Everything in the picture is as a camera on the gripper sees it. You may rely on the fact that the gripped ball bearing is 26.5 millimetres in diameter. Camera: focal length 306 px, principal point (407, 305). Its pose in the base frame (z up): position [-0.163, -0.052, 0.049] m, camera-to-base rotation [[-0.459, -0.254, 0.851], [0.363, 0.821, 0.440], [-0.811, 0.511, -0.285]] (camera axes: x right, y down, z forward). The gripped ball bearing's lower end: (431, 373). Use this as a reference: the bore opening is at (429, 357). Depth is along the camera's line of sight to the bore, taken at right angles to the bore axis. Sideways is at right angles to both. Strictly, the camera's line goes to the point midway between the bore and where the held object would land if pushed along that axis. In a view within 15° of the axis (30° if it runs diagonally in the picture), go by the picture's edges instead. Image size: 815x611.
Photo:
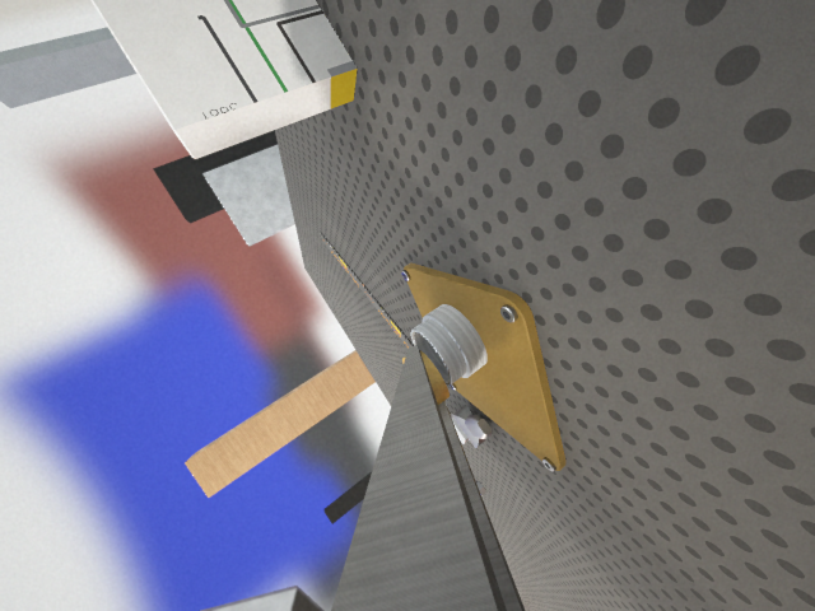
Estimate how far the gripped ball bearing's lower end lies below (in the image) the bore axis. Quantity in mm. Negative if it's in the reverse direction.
6.4

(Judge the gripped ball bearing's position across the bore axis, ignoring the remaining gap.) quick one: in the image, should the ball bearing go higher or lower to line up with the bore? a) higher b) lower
a

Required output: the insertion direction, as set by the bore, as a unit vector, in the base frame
[0.00, 0.00, -1.00]

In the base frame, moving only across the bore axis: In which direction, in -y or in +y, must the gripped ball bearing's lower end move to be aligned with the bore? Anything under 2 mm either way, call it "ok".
-y

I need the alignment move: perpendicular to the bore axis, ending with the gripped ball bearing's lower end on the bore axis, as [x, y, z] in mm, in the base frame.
[2.8, -6.0, 0.0]

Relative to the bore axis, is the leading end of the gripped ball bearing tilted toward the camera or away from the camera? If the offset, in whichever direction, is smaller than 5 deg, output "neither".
neither

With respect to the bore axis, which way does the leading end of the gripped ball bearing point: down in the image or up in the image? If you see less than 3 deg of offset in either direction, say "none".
none

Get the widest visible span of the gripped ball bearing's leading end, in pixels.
58 px

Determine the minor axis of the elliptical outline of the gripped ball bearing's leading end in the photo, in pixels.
12 px

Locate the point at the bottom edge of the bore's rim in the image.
(446, 381)

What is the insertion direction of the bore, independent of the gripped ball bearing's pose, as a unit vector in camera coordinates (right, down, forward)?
[0.81, -0.51, 0.28]

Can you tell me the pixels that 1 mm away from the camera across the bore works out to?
0.5

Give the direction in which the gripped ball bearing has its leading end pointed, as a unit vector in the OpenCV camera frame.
[0.83, -0.50, 0.26]

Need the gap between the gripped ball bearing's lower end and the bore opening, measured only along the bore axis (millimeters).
3.2 mm

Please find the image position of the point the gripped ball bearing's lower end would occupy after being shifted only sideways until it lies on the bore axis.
(424, 361)

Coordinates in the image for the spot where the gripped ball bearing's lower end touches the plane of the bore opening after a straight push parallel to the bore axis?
(437, 369)
